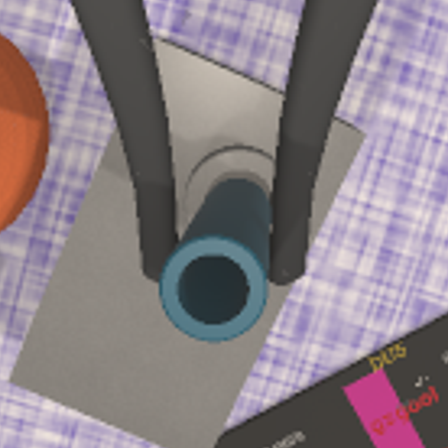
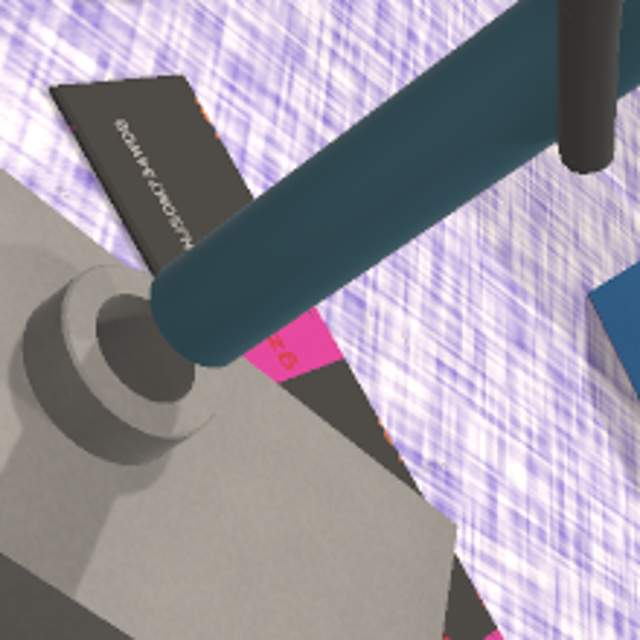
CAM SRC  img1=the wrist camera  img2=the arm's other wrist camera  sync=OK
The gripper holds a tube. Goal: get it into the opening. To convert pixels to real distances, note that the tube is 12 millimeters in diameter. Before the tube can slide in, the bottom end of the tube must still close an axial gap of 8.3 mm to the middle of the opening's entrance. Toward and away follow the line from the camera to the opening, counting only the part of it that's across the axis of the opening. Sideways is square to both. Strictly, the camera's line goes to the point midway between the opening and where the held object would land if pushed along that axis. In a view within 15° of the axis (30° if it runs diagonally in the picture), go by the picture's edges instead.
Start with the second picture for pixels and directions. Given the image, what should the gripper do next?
Swing the tube's back end 4° to the far side, pivoting on its tip. Then slide it straight in.
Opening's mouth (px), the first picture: (239, 204)
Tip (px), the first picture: (237, 210)
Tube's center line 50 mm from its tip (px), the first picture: (224, 251)
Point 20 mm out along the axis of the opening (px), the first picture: (241, 222)
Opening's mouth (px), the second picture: (146, 348)
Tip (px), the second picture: (197, 315)
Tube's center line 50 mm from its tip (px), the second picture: (548, 65)
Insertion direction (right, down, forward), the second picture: [-0.75, 0.46, 0.47]
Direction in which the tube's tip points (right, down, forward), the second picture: [-0.73, 0.43, 0.53]
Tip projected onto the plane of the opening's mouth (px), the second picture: (146, 352)
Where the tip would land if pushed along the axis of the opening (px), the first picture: (236, 203)
